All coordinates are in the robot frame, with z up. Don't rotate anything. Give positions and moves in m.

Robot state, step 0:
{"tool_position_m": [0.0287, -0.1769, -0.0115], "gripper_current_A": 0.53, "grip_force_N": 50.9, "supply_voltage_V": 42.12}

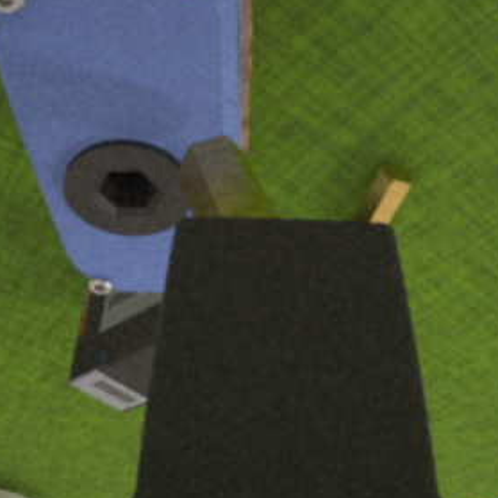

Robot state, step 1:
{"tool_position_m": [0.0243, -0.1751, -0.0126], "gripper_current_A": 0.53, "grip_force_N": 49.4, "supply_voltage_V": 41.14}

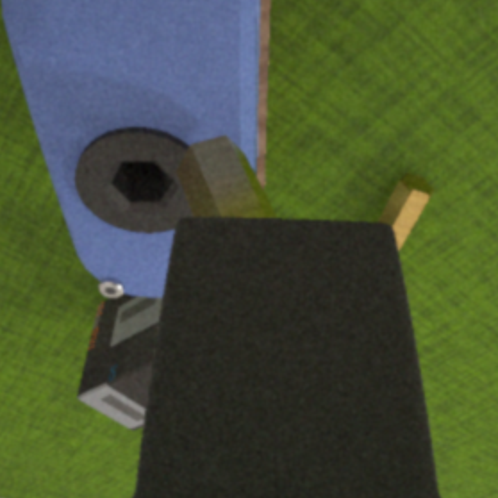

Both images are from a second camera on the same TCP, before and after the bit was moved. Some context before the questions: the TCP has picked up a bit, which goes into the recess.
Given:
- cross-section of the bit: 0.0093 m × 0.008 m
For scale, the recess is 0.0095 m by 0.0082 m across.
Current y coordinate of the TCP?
-0.1751
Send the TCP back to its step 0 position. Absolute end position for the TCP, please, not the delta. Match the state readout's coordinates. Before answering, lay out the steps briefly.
Now at [0.0243, -0.1751, -0.0126]
Move by [0.0044, -0.0018, 0.0011]
x: 0.0243 + 0.0044 = 0.0287
y: -0.1751 - 0.0018 = -0.1769
z: -0.0126 + 0.0011 = -0.0115
Answer: [0.0287, -0.1769, -0.0115]
